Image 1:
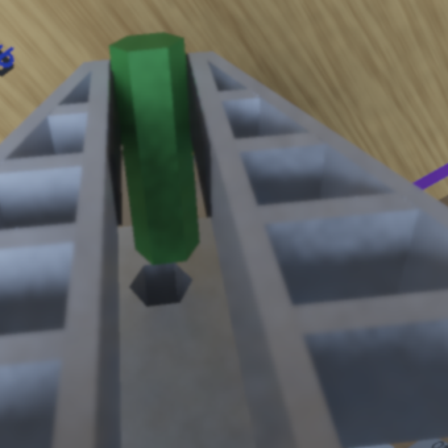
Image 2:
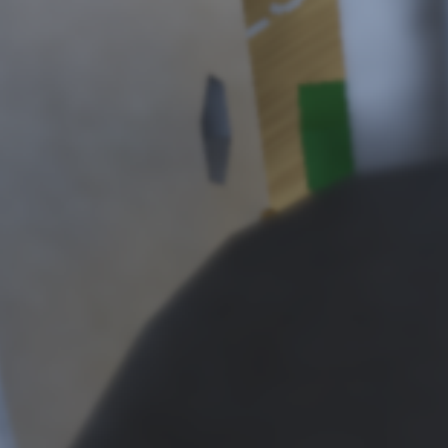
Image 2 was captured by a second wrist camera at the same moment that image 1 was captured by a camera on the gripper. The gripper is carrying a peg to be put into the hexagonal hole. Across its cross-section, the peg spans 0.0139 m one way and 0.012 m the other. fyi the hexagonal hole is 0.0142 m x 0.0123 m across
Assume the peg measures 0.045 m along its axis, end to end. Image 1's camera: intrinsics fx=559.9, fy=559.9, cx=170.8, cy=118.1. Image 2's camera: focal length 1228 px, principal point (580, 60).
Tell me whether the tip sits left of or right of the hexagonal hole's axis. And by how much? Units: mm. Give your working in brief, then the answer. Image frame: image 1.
Tip at (167, 246), hexagonal hole at (161, 283)
Gap along the axis ≈ 9.6 mm
Pushed straight in, it lands at (170, 279)
Its miss has a component of 9.8 px right
Scale that way ≈ 4.55 px/mm
Offset = 9.8 / 4.55 = 2.2 mm
So: Right, 2.2 mm
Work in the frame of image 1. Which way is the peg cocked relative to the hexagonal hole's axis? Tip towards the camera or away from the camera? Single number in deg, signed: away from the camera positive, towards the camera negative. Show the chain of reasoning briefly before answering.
If it were straight, the peg would be seen about 48° from end-on
It's seen about 55° from end-on
Its rear end leans 55 - 48 = 7° away from the camera, so its tip points towards the camera
So: -7
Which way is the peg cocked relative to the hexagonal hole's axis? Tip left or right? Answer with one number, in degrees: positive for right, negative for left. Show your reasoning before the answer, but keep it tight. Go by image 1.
Tip at (167, 246)
30 mm back along its center line: (154, 115)
If it were straight, that would be at (157, 123)
The difference has a component of 2.2 px left
At about 5.29 px/mm, that's 2.2 / 5.29 = 0.4 mm
Its rear end leans asin(0.4 / 30) = 1° that way, so its tip points right
So: 1
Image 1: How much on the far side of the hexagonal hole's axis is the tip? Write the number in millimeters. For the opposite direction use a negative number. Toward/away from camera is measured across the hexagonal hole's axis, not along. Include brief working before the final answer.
Image 1: tip at (167, 246), hexagonal hole at (161, 283)
Image 2: tip at (304, 139), hexagonal hole at (216, 130)
Let g be the gap along the axis, d the offset away from image 1's camera, and s the offset to the right in image 1
s ≈ 2.1 mm
In image 1 it looks 7.4 mm out along the axis: 0.7 g + 0.71 d - 0.01 s = 7.4
In image 2 it looks 9.7 mm out along the axis: 0.97 g + 0.23 d + 0.09 s = 9.7
Solving: g = 9.6 mm, d = 1.0 mm
So: 1.0
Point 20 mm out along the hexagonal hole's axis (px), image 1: (154, 211)
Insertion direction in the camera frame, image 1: [0.06, 0.87, 0.49]
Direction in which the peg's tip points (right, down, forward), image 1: [0.08, 0.92, 0.38]
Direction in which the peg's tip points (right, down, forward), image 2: [-0.98, 0.10, -0.16]
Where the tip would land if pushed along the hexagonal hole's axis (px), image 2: (221, 144)
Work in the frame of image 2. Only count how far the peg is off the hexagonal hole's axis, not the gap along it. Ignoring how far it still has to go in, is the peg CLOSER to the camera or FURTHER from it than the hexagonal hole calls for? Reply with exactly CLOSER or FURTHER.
FURTHER
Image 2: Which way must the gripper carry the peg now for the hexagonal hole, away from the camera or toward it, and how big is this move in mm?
Toward the camera, 1.7 mm.
